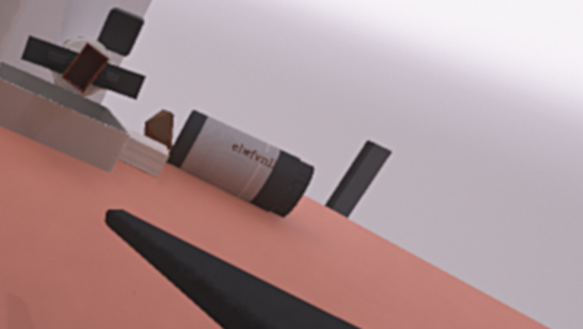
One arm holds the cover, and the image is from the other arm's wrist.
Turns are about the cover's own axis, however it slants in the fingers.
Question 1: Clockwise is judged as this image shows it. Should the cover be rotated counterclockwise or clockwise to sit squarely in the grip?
counterclockwise

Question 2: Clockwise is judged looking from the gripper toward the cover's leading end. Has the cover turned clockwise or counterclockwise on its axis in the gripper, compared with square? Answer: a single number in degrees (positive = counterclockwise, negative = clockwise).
17
